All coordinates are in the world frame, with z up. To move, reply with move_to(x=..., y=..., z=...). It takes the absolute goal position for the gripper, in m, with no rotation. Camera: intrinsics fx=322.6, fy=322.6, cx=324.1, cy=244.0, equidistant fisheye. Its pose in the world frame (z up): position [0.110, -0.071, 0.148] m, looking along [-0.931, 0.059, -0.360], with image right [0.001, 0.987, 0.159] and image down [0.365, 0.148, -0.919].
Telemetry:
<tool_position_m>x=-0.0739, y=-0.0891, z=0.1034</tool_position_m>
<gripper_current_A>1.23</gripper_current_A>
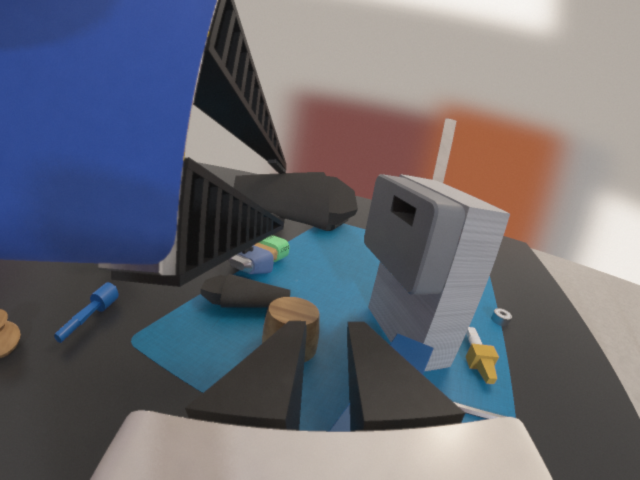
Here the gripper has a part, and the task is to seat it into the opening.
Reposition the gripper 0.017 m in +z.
move_to(x=-0.0739, y=-0.0891, z=0.1204)
